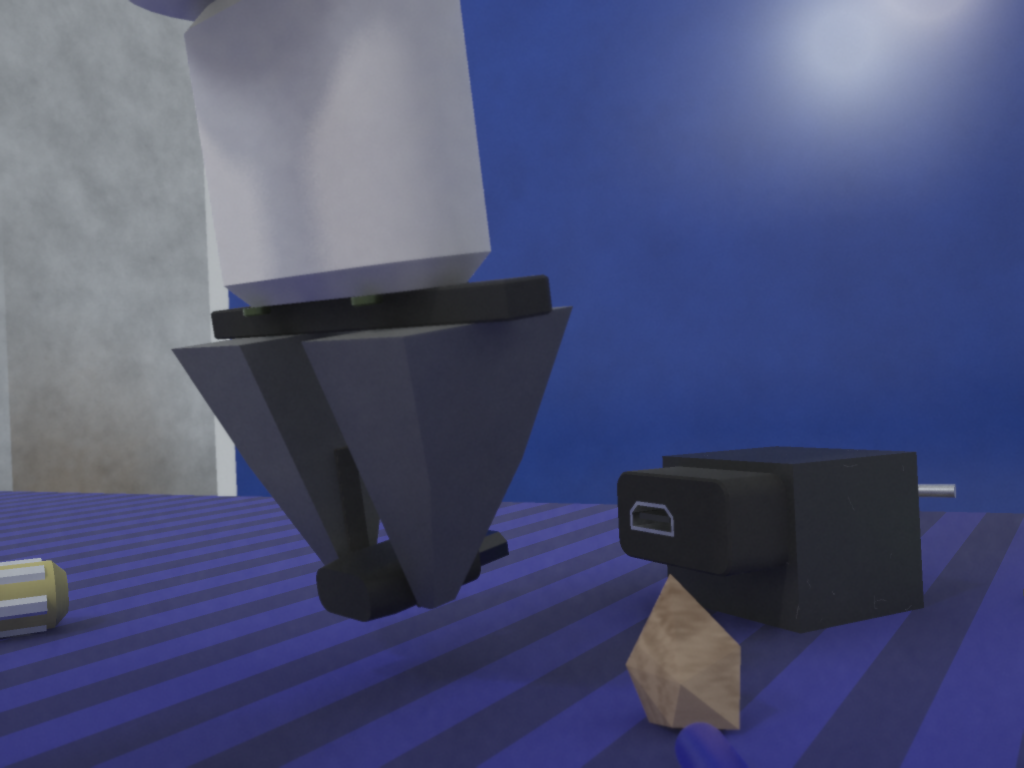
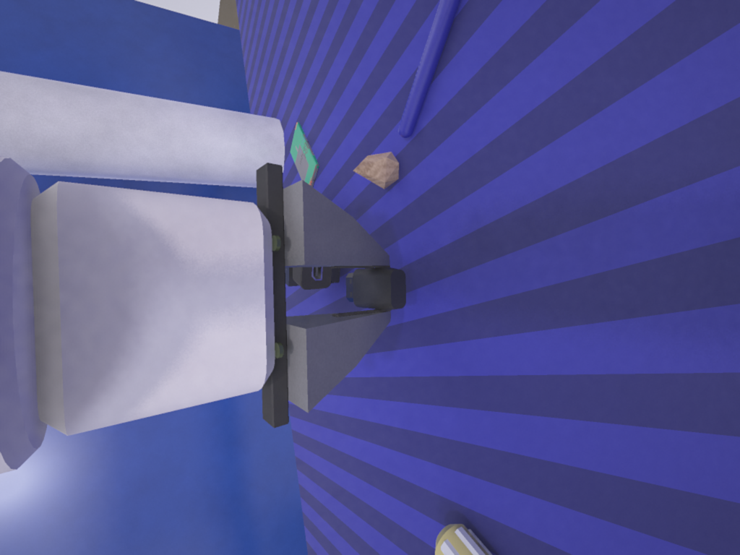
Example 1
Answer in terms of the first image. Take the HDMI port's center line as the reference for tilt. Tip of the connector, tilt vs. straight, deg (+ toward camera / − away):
-15°
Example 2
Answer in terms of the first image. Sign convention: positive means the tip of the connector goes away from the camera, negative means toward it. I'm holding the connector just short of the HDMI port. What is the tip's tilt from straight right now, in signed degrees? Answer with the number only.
15
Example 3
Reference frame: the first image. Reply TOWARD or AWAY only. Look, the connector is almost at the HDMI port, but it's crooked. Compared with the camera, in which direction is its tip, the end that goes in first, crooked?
AWAY
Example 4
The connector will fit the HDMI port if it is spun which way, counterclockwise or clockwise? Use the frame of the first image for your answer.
counterclockwise
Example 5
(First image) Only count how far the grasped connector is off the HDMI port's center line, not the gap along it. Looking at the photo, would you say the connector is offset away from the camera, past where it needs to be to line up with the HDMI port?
No
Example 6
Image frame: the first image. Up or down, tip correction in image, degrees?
Down 11°
